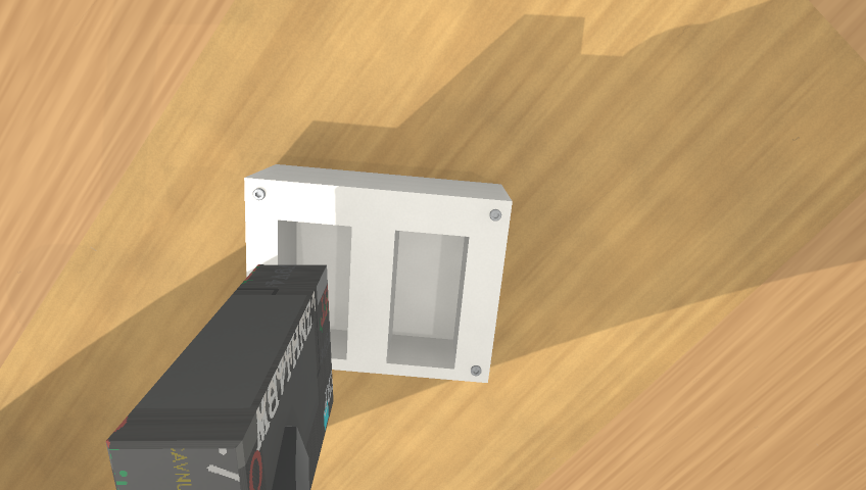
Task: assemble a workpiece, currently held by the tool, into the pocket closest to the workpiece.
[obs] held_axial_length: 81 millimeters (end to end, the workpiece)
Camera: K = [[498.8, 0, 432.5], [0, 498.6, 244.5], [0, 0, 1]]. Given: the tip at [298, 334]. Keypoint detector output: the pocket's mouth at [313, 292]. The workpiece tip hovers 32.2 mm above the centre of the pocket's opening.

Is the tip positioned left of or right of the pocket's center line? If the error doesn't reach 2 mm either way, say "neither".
right

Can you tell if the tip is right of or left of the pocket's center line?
right

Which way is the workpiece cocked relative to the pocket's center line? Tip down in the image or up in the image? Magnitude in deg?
up, 1 degree

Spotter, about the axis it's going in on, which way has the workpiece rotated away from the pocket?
Counterclockwise

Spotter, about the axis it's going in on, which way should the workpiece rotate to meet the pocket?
Clockwise

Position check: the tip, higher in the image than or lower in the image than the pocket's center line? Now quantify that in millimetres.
lower, 1.5 mm

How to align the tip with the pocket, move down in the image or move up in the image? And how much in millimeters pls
up, 1.5 mm

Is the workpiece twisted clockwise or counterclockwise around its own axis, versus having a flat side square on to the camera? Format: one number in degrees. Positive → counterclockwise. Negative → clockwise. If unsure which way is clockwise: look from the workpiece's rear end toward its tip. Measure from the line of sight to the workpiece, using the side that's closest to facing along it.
25

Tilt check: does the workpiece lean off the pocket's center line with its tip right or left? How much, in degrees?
left, 3 degrees

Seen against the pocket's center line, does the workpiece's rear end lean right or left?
right

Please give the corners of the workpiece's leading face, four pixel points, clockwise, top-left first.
[261, 266], [324, 266], [331, 397], [273, 397]

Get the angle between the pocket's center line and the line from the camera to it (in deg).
27 degrees

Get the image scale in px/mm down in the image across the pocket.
2.4

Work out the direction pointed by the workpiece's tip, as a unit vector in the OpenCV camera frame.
[-0.03, -0.31, 0.95]

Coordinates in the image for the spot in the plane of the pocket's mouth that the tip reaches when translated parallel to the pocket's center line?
[321, 296]

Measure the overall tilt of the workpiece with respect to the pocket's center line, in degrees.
3 degrees
